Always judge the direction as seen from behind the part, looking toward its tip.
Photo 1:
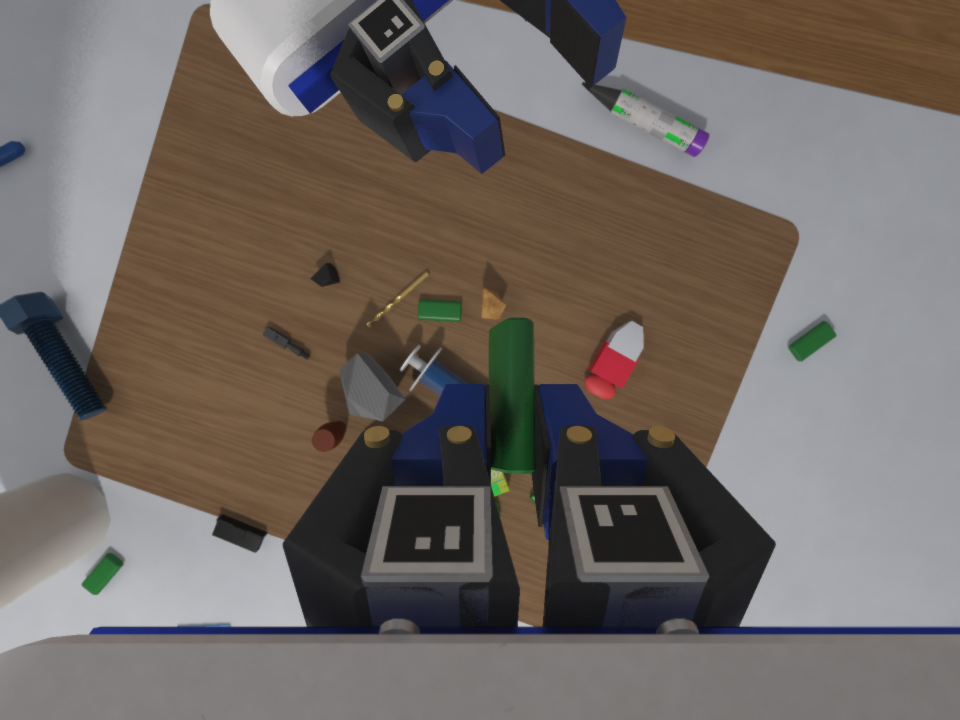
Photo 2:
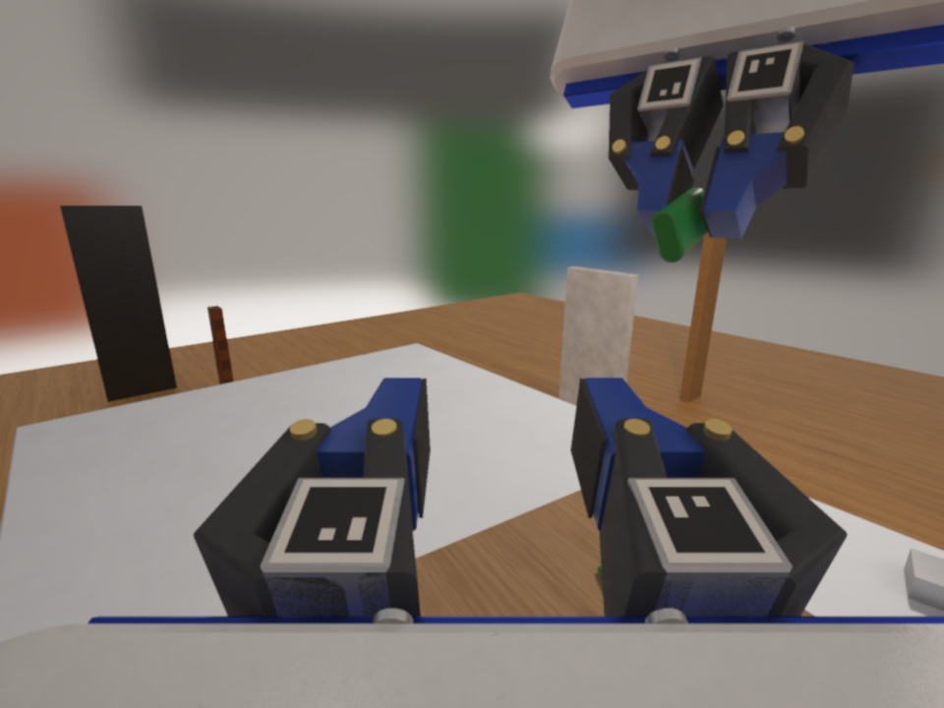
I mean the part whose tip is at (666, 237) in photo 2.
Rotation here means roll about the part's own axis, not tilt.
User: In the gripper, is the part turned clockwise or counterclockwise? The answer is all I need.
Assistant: Clockwise
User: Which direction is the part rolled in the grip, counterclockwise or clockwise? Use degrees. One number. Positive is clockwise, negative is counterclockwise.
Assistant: 18
